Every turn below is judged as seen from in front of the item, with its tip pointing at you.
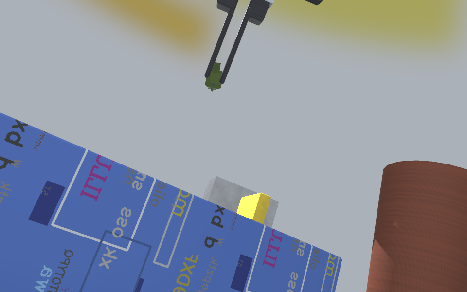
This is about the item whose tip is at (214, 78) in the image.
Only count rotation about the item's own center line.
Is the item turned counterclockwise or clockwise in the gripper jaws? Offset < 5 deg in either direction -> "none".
Counterclockwise
